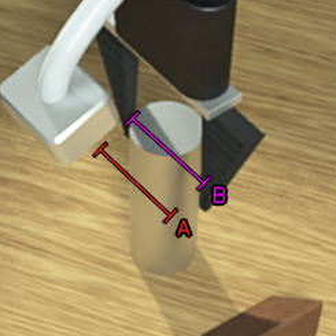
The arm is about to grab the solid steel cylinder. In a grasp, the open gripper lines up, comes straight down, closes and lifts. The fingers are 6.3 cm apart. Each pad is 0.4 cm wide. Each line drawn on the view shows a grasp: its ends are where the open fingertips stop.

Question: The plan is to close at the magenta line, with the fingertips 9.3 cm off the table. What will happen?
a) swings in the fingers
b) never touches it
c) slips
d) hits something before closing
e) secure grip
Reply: e
